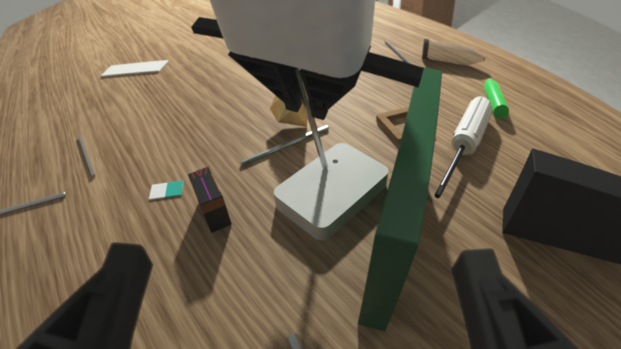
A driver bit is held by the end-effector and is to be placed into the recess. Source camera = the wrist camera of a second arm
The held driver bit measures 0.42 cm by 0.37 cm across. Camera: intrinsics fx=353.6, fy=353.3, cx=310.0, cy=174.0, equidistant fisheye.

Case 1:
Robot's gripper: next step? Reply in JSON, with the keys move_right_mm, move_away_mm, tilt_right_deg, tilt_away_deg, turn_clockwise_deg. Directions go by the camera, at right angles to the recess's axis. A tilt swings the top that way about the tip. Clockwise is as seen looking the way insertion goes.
{"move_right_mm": 7.1, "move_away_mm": 7.6, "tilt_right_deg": 11, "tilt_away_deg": 2, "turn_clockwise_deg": 24}
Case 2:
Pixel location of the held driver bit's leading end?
(325, 168)
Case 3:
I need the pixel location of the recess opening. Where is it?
(335, 161)
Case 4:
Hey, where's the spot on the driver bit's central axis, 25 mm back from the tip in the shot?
(317, 141)
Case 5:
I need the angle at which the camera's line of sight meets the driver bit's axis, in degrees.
46
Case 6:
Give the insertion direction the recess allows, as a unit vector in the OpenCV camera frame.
[0.04, 0.72, 0.70]
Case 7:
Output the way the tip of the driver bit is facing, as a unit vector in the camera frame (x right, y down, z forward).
[0.23, 0.68, 0.70]
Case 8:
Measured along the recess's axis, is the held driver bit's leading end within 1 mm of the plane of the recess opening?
yes
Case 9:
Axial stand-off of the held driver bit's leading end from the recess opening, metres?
0.0005 m
